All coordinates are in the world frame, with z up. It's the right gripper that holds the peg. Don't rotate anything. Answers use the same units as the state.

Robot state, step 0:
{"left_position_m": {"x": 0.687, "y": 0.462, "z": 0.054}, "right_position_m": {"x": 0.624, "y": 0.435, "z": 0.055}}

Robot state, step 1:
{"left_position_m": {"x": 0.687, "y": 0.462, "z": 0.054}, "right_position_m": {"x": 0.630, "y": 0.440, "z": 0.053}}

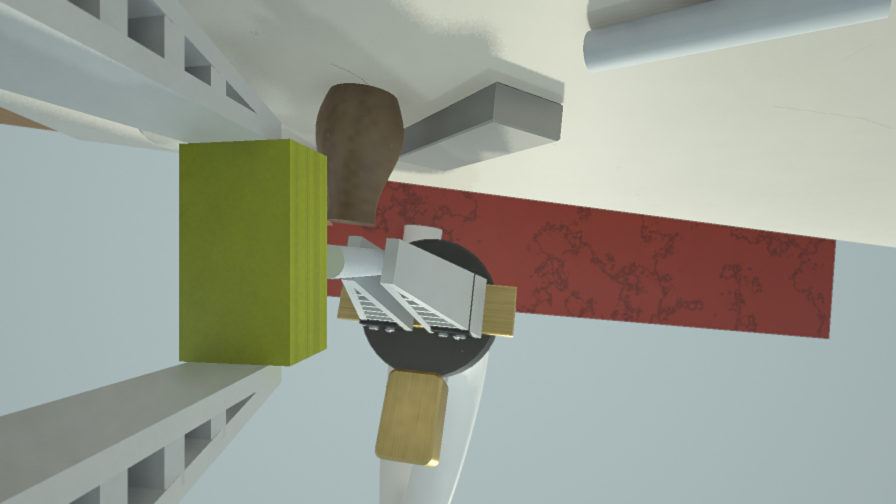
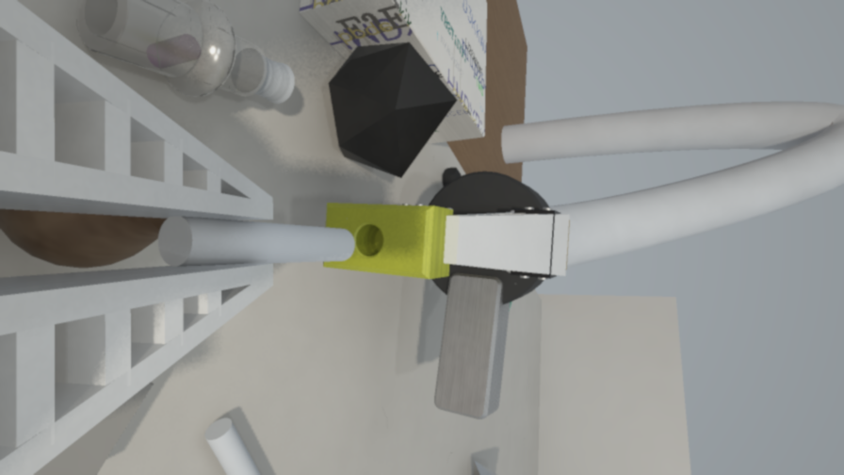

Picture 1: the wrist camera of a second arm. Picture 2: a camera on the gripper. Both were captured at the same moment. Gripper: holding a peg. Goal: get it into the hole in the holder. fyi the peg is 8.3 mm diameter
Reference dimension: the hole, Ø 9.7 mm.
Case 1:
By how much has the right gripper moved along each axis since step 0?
{"x": 0.006, "y": 0.005, "z": -0.002}
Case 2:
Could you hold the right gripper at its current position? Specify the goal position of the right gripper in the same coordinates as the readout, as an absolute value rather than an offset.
{"x": 0.630, "y": 0.440, "z": 0.053}
